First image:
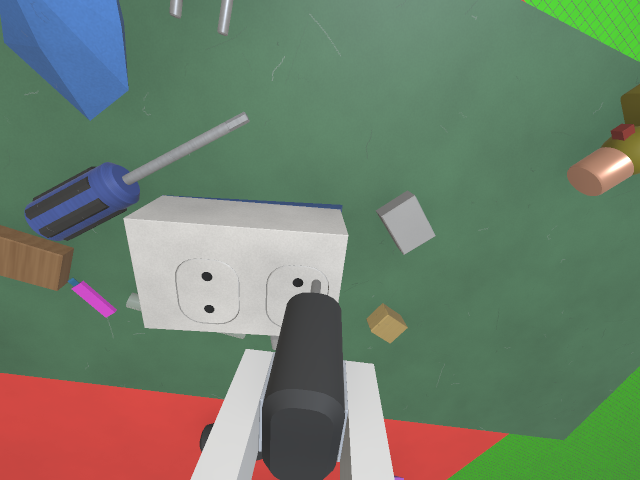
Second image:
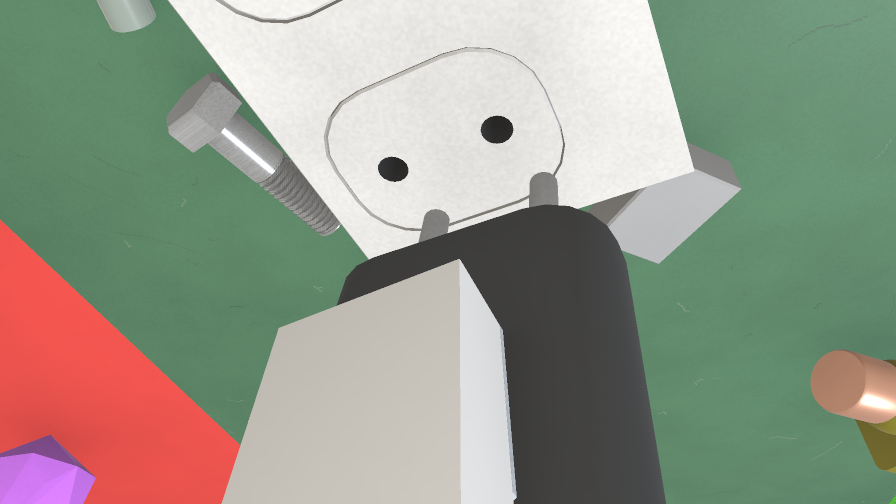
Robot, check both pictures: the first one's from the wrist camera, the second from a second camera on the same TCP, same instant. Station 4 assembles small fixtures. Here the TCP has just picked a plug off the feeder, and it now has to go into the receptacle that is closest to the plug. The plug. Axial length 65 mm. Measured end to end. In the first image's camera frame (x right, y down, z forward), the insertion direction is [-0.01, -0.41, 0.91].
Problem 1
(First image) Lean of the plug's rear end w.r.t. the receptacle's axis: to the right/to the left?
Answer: left
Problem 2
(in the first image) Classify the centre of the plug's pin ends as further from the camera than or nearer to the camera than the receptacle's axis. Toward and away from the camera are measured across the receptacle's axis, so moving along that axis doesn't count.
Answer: nearer
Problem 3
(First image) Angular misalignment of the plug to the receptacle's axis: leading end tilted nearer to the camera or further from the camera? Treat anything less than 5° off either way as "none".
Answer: none
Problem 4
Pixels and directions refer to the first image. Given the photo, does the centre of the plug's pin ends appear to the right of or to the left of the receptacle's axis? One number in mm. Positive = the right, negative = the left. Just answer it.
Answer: +8.7
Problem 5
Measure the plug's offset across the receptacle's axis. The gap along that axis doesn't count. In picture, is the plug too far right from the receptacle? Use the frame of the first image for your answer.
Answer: Yes
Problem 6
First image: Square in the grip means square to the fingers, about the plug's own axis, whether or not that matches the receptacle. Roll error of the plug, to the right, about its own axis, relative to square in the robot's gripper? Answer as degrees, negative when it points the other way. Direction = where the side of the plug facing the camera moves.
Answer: 0
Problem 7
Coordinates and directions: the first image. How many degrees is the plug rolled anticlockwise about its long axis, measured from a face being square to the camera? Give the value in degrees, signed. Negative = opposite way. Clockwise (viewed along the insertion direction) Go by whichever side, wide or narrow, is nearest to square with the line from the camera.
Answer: 0
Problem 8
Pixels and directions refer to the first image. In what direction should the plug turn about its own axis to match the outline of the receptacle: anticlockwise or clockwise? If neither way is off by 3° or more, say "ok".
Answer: ok
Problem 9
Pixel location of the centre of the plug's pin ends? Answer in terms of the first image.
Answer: [314, 299]
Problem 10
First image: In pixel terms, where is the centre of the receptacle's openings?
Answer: [296, 299]
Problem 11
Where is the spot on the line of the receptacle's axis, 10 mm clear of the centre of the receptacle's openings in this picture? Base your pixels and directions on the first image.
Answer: [295, 311]
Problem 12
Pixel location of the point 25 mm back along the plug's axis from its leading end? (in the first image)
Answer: [310, 338]
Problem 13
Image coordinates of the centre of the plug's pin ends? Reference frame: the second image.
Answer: [488, 200]
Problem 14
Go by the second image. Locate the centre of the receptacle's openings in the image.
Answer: [443, 150]
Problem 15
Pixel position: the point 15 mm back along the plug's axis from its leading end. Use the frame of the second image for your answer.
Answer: [482, 259]
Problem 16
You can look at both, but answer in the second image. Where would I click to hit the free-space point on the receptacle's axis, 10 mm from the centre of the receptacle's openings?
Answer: [439, 187]
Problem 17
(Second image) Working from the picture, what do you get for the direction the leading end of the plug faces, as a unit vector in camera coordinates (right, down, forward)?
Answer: [0.11, -0.64, 0.76]
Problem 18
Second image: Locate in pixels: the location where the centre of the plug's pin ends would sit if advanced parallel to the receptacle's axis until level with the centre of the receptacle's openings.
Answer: [488, 179]
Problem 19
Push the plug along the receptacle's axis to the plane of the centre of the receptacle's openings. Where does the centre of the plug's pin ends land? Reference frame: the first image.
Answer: [314, 292]
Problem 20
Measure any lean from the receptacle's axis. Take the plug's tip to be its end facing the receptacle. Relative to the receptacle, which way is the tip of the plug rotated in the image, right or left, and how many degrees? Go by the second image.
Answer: Right, 3 degrees
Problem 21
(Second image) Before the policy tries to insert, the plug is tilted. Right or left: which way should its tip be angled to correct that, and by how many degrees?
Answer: Left, 3 degrees
